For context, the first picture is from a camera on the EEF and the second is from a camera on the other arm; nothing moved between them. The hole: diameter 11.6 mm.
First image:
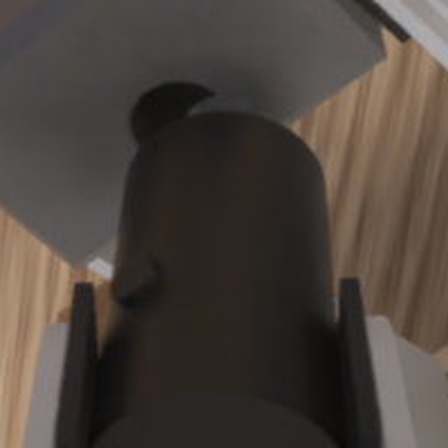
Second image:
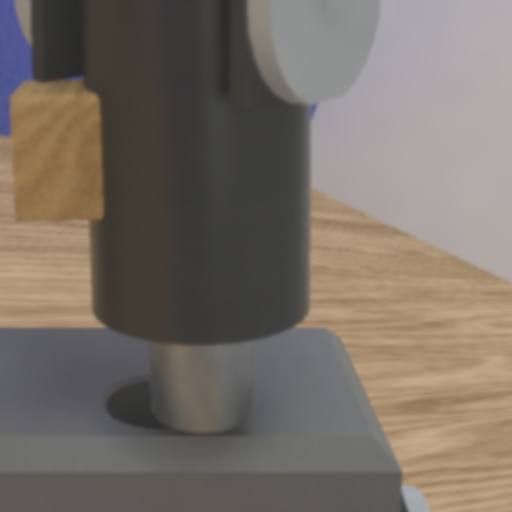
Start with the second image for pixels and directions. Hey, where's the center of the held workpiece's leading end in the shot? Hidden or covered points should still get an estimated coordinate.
(202, 409)
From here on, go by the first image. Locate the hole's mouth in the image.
(179, 125)
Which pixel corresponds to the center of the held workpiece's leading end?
(227, 129)
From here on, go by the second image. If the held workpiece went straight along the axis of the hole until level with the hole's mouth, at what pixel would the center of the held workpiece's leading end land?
(202, 416)
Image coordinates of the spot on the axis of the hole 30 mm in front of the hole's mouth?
(160, 124)
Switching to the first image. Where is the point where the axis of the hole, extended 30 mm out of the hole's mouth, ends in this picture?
(173, 314)
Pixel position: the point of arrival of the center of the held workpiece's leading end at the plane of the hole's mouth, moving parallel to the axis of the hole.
(227, 125)
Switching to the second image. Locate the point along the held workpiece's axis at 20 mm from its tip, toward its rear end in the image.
(198, 221)
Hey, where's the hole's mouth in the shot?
(160, 400)
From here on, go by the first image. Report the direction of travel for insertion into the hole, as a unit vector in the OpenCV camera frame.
[-0.02, -0.45, 0.89]
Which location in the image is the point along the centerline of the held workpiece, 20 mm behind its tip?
(223, 247)
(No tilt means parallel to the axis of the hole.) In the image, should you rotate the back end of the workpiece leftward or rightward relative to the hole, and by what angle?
Rightward, 2°
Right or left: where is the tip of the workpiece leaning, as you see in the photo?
right
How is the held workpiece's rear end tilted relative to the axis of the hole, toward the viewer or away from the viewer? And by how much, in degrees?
0 deg
